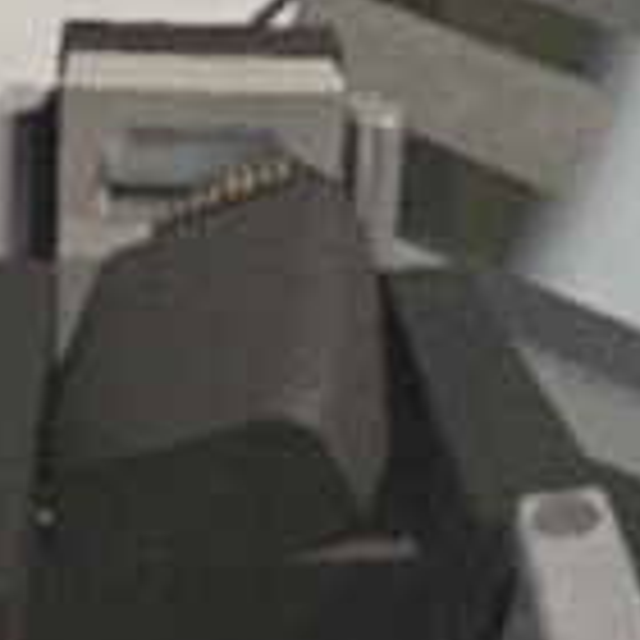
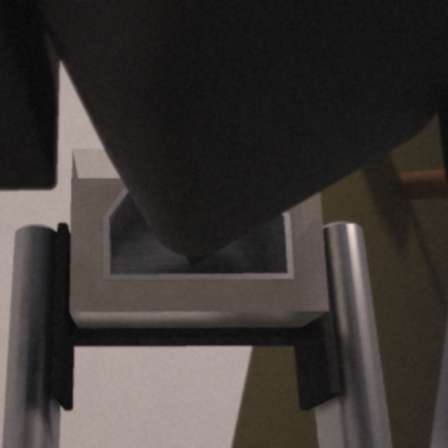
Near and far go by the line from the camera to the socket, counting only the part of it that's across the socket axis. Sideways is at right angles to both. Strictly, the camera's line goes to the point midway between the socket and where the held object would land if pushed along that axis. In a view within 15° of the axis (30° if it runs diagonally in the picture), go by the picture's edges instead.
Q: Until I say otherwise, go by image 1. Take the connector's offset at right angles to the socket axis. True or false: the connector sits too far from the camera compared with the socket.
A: False

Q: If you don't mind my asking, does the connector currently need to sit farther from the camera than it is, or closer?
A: farther

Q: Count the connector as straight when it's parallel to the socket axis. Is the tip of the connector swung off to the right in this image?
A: Yes.

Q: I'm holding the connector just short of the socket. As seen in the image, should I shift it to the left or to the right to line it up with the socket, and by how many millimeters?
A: To the left, 5 mm

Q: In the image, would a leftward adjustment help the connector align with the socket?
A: Yes

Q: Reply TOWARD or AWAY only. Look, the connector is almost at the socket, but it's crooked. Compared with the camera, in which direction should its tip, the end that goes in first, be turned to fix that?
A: AWAY

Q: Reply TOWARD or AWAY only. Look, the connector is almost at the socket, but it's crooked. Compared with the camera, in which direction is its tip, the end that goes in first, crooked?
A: TOWARD

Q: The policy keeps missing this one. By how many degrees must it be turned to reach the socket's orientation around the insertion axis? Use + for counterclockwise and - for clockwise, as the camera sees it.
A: -28.5°

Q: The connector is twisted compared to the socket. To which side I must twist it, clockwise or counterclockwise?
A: Clockwise

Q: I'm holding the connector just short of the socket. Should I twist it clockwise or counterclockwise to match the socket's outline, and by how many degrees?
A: Clockwise, 28.5 degrees.
